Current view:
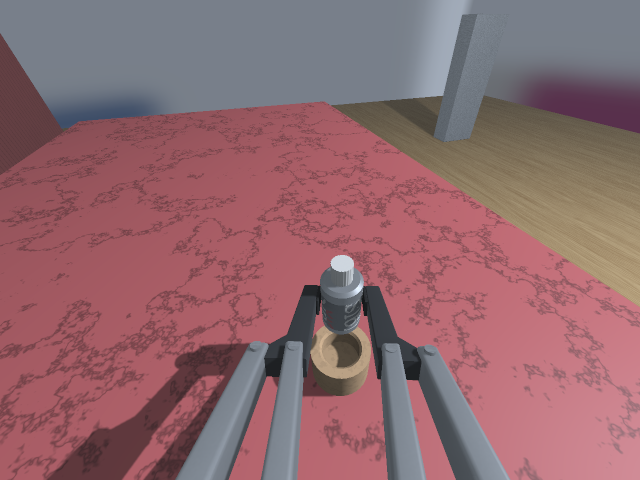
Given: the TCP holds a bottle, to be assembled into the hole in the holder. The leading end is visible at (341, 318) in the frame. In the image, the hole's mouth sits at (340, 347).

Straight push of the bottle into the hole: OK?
Not yet. Swing the bottle's top 3 deg away from the camera, pivoting on its leading end. Move the bottle 7 mm towards the camera. Then push it straight in.
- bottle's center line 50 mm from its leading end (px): (342, 267)
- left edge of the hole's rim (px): (321, 346)
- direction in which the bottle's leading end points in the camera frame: [0.01, 0.73, 0.69]
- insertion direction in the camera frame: [0.01, 0.76, 0.64]
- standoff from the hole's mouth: 24 mm
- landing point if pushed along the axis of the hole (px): (340, 338)
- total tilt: 3 deg
